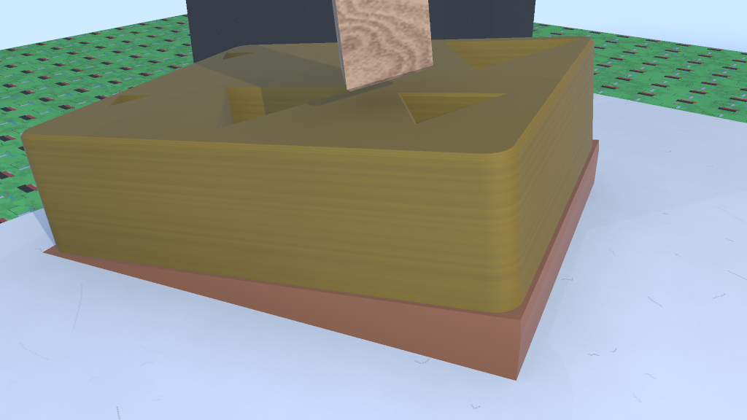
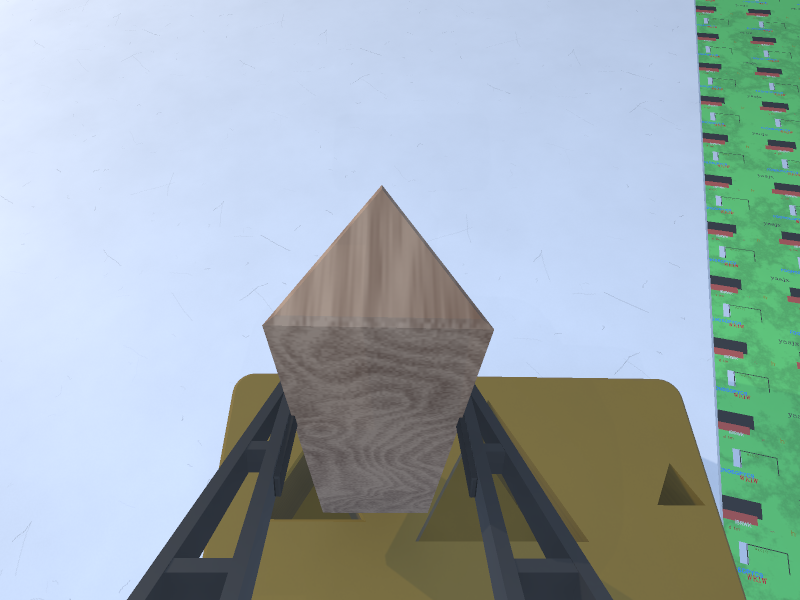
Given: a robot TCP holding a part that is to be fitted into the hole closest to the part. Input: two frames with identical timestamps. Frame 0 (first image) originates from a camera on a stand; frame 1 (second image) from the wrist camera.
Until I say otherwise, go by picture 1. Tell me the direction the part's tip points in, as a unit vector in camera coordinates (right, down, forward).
[0.11, 0.91, 0.41]
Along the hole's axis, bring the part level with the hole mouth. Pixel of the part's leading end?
(376, 101)
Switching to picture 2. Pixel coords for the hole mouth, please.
(312, 488)
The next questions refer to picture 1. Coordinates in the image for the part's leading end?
(373, 76)
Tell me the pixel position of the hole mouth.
(439, 102)
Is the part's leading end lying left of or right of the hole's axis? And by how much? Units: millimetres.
22.0 mm left
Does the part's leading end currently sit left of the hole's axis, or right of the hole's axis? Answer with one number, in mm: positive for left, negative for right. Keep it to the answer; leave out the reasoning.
22.0
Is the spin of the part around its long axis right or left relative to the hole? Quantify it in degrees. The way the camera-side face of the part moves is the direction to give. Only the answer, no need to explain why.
0°
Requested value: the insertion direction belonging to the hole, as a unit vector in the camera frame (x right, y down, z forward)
[0.11, 0.91, 0.41]
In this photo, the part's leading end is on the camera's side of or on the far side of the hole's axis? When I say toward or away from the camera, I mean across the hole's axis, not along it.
far side
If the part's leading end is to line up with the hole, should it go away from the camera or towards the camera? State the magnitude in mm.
9.7 mm towards
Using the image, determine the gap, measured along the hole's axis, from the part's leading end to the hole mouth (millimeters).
9.1
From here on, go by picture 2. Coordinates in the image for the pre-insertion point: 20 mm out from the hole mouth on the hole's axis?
(307, 473)
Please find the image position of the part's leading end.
(376, 483)
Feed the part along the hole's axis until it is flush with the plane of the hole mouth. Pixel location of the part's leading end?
(376, 489)
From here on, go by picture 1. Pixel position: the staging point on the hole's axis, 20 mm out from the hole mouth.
(435, 44)
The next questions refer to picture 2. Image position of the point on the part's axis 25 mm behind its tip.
(376, 462)
